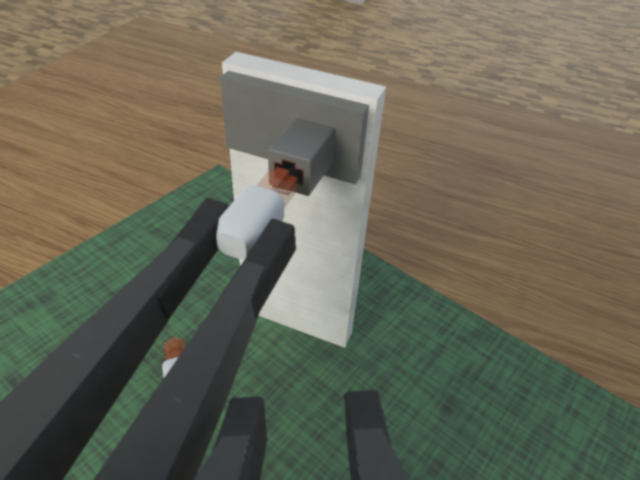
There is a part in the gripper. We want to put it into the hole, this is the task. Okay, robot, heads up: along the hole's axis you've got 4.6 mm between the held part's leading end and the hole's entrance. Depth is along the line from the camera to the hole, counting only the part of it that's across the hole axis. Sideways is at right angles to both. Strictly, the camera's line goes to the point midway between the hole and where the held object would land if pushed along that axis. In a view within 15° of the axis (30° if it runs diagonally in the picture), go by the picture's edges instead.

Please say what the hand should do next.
It's lined up and straight, so guide it straight in.
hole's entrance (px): [288, 173]
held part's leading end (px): [283, 180]
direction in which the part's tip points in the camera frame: [0.39, -0.62, 0.68]
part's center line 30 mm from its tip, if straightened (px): [245, 228]
